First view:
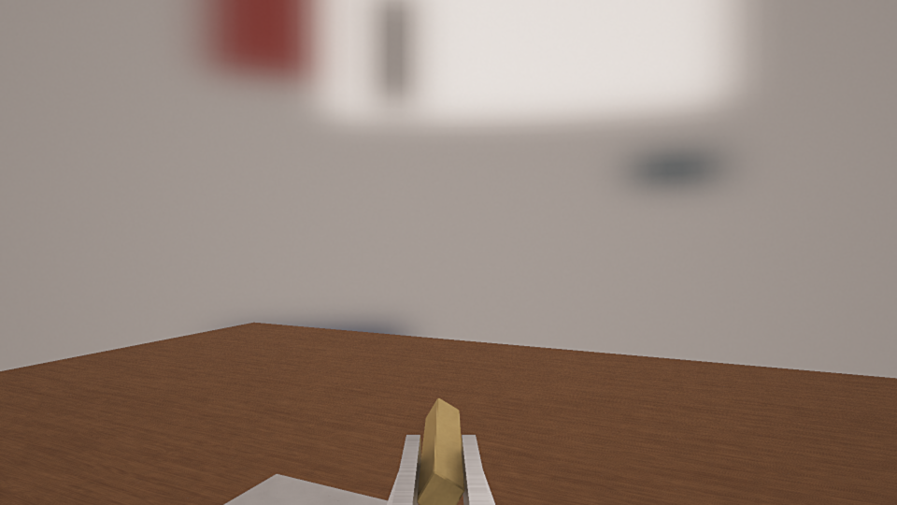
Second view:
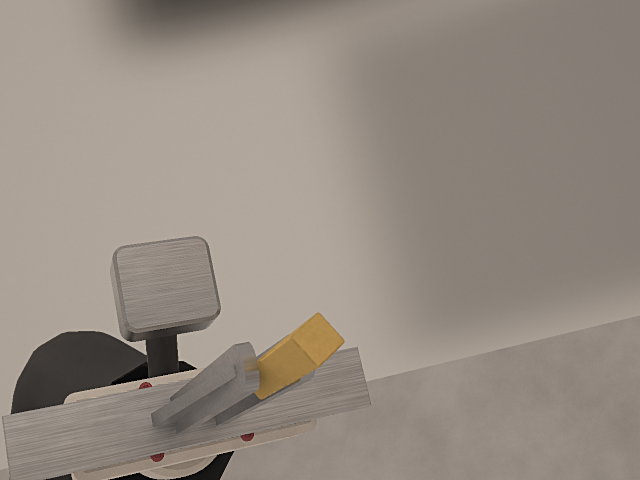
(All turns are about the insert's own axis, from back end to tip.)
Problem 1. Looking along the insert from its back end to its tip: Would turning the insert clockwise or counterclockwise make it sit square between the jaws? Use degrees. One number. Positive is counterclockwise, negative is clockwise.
+31
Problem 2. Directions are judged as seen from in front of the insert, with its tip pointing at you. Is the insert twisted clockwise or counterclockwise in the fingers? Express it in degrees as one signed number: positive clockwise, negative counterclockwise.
-31
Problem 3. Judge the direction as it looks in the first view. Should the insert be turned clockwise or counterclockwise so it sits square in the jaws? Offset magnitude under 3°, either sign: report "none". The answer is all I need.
counterclockwise
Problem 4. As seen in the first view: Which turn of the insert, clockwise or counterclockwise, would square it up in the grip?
counterclockwise
